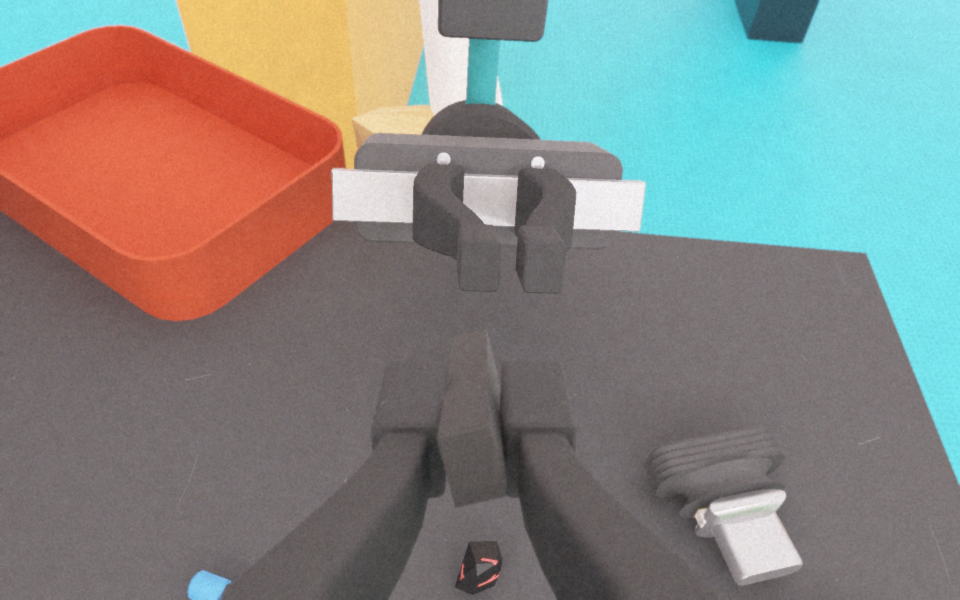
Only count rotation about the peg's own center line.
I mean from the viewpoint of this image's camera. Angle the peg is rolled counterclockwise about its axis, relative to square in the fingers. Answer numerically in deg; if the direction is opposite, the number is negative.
14
